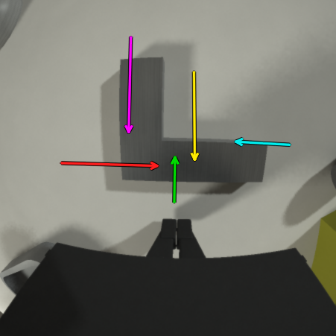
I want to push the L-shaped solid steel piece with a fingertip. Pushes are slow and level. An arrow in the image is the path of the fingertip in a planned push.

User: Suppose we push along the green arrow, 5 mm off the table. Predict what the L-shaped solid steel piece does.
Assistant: It slides along with almost no turn.

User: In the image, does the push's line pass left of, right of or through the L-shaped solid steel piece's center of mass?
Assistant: Through it

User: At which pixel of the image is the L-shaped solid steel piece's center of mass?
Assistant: [176, 138]

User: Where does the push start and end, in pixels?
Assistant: From [174, 202] to [175, 157]
